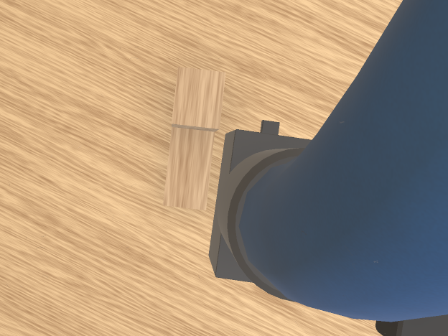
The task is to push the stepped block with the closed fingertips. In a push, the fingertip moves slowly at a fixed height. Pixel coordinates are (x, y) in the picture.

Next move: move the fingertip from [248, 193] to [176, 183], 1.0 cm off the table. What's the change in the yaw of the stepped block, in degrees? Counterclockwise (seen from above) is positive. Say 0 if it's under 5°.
-28

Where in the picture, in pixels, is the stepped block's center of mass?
[194, 118]

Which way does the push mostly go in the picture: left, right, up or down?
left
